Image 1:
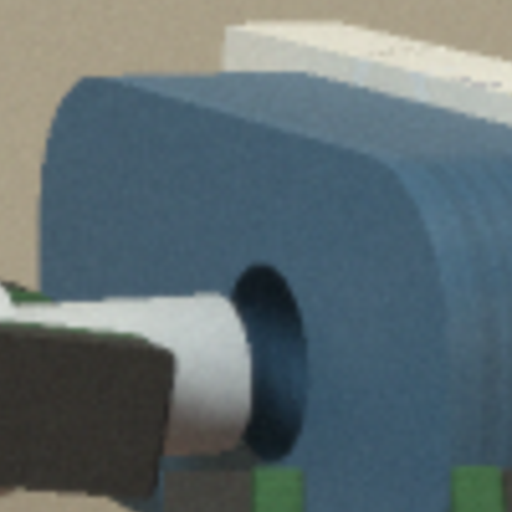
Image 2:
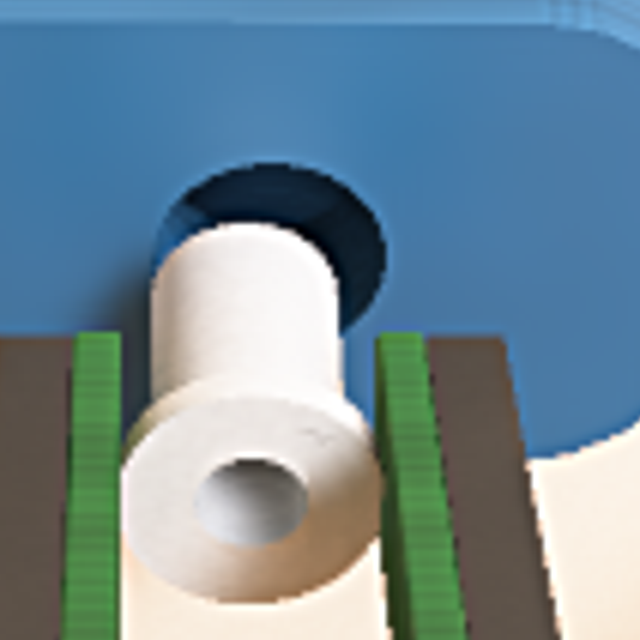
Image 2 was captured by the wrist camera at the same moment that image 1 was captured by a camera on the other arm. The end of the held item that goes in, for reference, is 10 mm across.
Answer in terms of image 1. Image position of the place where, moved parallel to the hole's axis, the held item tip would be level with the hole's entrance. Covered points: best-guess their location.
x=255, y=370
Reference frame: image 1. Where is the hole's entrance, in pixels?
x=265, y=362
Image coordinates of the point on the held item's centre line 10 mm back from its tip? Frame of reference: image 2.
x=248, y=413
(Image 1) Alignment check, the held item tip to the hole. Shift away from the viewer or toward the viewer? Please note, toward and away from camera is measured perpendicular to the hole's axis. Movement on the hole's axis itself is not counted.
Toward
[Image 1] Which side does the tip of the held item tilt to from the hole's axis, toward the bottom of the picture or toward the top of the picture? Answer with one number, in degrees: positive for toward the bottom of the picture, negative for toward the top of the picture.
0
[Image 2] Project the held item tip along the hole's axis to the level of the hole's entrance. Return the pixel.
x=243, y=272
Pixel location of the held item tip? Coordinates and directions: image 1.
x=218, y=373
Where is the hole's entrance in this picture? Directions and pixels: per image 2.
x=269, y=260
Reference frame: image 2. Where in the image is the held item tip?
x=244, y=300
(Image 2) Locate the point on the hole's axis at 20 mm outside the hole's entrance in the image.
x=280, y=492
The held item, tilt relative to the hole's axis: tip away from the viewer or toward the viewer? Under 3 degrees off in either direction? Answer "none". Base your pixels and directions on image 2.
none
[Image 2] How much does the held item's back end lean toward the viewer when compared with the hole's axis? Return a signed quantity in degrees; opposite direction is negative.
0
